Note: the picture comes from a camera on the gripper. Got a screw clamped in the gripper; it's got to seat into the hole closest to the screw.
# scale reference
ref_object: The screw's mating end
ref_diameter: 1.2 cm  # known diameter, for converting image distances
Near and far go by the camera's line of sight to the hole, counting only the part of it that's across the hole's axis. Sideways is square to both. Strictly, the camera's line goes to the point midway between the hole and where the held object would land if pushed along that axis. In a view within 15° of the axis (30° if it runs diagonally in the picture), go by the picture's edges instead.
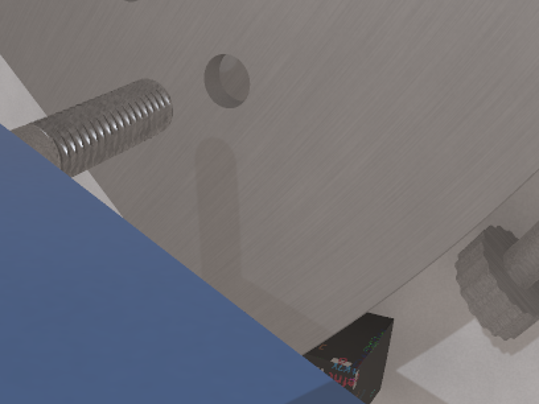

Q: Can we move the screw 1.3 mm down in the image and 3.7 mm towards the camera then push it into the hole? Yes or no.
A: No. Tilt the screw's back end 2 degrees up in the image and 3 degrees away from the camera, pivoting on its tip. Then make that move, and push it straight in.
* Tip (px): (150, 106)
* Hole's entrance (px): (226, 81)
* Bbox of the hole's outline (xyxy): [204, 54, 250, 108]
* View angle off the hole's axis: 35 degrees
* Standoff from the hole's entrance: 23.3 mm
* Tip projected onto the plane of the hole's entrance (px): (212, 81)
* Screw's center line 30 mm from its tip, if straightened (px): (42, 146)
